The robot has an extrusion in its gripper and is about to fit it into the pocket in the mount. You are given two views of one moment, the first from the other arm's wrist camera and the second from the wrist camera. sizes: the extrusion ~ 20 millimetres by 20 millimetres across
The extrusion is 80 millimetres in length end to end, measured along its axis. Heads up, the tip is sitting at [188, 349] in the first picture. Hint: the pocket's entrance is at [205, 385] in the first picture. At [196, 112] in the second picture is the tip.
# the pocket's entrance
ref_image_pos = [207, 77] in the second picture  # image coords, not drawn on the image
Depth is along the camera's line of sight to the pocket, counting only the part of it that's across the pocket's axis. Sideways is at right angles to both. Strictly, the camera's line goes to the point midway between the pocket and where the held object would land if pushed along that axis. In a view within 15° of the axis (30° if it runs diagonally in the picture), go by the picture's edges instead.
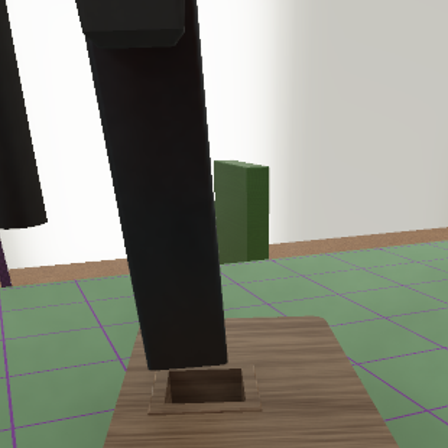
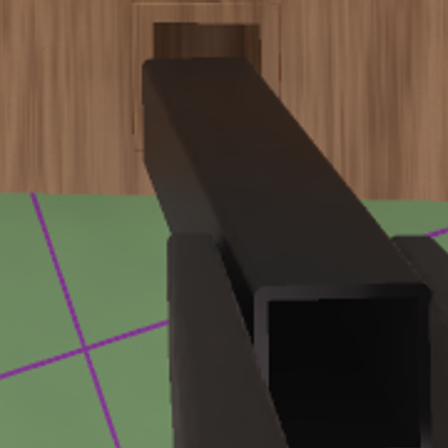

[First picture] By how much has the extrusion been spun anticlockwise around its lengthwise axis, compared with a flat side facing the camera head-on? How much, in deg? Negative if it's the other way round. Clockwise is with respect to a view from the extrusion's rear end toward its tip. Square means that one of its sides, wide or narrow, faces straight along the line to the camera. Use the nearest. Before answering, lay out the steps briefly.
Across its tip, its midline runs from [150, 352] to [226, 346]
Square to the camera, that would run from [150, 354] to [226, 345]
So it's rolled about 4° clockwise
So: -4
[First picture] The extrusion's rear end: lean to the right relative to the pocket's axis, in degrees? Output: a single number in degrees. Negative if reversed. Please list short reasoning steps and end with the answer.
Tip at [188, 349]
50 mm back along its center line: [158, 124]
If it were straight, that would be at [171, 123]
The difference has a component of 13.5 px to the left
At about 4.88 px/mm, that's 13.5 / 4.88 = 2.8 mm
Its rear end leans asin(2.8 / 50) = 3° that way, so its tip points to the right
So: -3
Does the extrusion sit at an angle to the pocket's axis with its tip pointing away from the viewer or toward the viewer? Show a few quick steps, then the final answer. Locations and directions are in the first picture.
If it were straight, the extrusion would be seen about 69° from end-on
It's seen about 64° from end-on
Its rear end leans 69 - 64 = 5° toward the viewer, so its tip points away from the viewer
So: away
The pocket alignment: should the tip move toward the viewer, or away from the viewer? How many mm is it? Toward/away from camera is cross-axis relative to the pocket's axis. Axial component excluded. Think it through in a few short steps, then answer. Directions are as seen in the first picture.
The first picture: tip at [188, 349], pocket at [205, 385]
The second picture: tip at [196, 112], pocket at [207, 77]
Let g be the gap along the axis, d the offset away from the first picture's camera, and s the offset to the right in the first picture
s ≈ -3.8 mm
In the first picture it looks 9.4 mm out along the axis: 0.9 g + 0.43 d + 0.01 s = 9.4
In the second picture it looks -4.5 mm across the axis (right is positive): -0.92 d + 0.39 s = -4.5
Solving: g = 8.9 mm, d = 3.3 mm
So: 3.3 mm toward
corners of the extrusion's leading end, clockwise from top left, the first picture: [152, 336], [224, 330], [228, 364], [147, 371]
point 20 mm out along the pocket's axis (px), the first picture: [201, 310]
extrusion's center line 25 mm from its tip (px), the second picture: [228, 168]
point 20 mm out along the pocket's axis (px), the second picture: [222, 109]
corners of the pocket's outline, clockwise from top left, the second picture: [153, 22], [260, 23], [262, 132], [154, 131]
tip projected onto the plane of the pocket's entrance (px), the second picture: [191, 98]
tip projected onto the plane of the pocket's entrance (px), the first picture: [190, 380]
